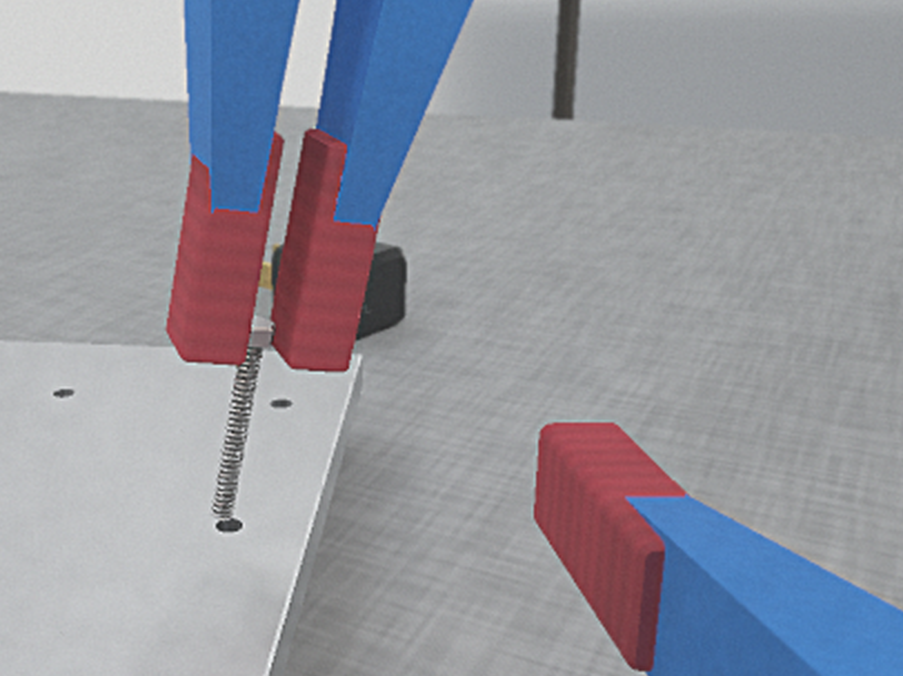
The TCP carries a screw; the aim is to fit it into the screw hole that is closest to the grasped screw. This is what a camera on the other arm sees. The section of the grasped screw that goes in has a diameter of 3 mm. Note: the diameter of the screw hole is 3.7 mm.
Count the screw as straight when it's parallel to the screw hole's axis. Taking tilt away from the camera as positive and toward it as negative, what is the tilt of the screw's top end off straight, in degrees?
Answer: +3°
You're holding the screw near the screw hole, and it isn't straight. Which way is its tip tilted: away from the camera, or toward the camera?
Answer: toward
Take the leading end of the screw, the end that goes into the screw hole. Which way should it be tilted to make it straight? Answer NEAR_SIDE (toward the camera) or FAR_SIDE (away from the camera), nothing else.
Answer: FAR_SIDE
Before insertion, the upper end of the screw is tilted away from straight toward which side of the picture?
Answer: Right
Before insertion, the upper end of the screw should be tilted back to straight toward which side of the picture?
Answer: Left
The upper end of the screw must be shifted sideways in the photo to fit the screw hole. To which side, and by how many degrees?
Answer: Left, 12°
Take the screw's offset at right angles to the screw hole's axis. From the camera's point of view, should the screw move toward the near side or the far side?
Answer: Toward the far side.
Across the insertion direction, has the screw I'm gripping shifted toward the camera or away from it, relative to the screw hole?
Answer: It has shifted toward the camera.
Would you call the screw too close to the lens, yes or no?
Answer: Yes
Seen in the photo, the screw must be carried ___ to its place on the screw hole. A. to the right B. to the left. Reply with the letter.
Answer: A
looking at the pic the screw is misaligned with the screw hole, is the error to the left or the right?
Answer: to the left
